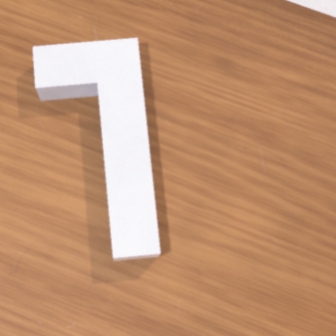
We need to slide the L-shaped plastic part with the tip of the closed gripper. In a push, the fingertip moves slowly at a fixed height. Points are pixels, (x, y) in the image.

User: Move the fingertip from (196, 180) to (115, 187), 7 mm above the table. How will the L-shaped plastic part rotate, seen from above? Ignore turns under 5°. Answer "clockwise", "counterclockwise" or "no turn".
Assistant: clockwise
